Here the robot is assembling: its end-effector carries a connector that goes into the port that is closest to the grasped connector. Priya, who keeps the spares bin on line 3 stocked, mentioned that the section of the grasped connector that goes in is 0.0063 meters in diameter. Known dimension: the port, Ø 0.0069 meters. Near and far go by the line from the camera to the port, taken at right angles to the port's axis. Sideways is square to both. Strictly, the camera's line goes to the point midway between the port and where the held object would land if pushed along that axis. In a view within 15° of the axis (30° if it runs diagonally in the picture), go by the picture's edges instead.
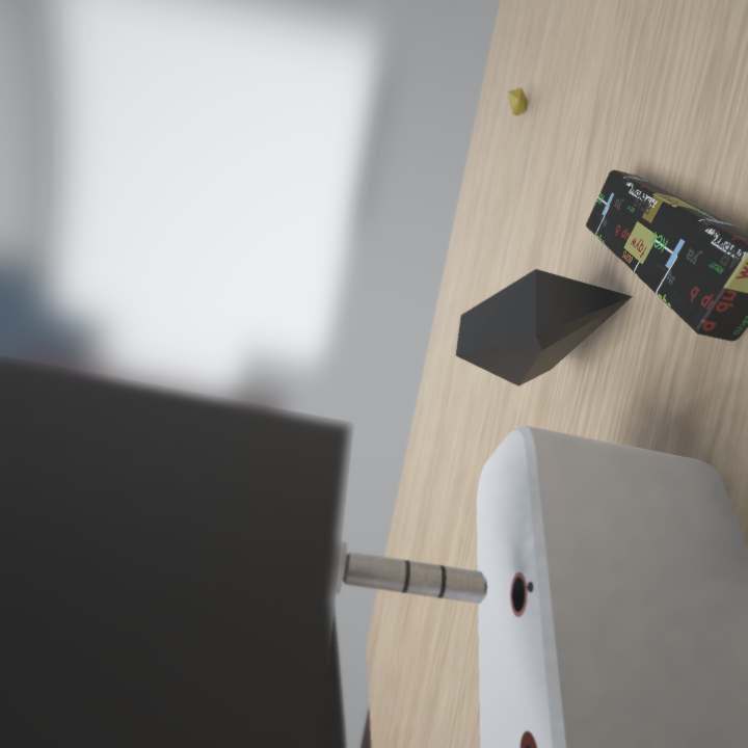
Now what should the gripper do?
It's lined up and straight, so slide it straight in.
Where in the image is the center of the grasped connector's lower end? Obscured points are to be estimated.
(483, 587)
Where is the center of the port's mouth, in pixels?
(518, 594)
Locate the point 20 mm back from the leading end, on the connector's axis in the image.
(390, 574)
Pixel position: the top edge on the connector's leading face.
(484, 576)
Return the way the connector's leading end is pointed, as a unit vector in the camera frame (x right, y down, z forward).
[0.98, 0.17, 0.07]
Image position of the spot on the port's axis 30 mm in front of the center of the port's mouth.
(379, 569)
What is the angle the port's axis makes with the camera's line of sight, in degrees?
67
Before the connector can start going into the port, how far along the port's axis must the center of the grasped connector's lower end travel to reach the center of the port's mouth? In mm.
7.6 mm
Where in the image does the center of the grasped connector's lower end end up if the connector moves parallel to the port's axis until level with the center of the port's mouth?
(518, 594)
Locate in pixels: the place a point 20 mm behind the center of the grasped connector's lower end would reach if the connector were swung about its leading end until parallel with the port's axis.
(390, 571)
